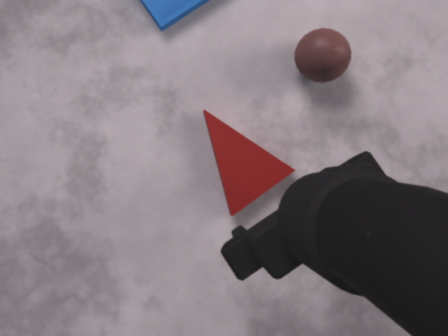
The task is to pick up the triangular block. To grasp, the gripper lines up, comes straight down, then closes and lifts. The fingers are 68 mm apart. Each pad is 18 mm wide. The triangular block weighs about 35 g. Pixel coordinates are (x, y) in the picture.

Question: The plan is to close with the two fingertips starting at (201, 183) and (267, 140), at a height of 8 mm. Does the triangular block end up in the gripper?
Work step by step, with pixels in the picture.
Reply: Way in: clear.
The fingers overlap it by 6 mm from their tips.
Width at the pads: 44 mm
Once gripped, the pads press on it about 20° from head-on.
Weight: about 35 g
Center of mass: (242, 164), 6 mm horizontally from the middle of where it's gripped
The pads can hold that.
Answer: Yes
